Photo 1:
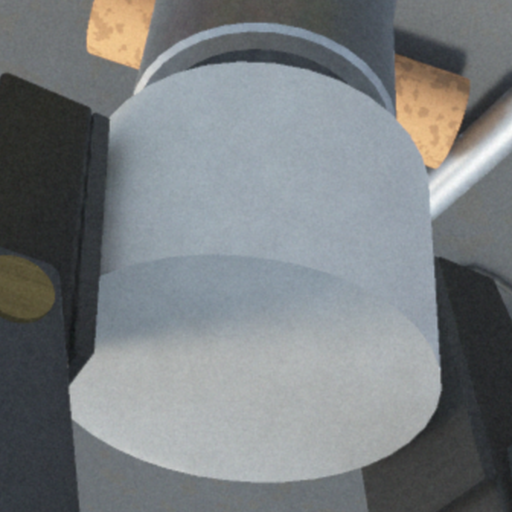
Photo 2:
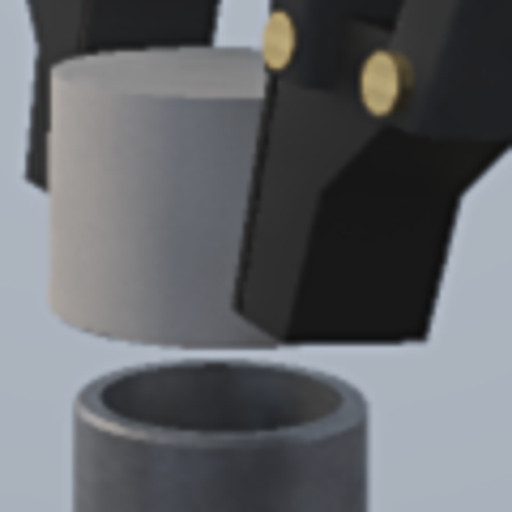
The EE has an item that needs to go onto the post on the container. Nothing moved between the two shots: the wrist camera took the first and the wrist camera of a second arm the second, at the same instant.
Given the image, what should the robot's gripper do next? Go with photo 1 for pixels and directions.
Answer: It's lined up and straight, so guide it straight on.
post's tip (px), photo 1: (261, 140)
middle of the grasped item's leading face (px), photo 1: (257, 199)
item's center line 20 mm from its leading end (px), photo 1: (238, 377)
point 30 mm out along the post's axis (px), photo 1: (236, 396)
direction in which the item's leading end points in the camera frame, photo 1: [0.09, -0.77, 0.63]
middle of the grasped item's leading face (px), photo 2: (223, 305)
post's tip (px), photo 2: (221, 396)
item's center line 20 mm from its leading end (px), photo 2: (226, 81)
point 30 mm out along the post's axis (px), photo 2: (226, 60)
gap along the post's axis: 8.1 mm
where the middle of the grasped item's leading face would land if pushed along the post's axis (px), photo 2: (222, 396)
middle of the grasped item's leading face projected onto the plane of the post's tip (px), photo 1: (262, 141)
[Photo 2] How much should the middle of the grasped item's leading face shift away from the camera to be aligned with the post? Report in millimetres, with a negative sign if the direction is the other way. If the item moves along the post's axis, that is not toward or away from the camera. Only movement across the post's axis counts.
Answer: 0.1
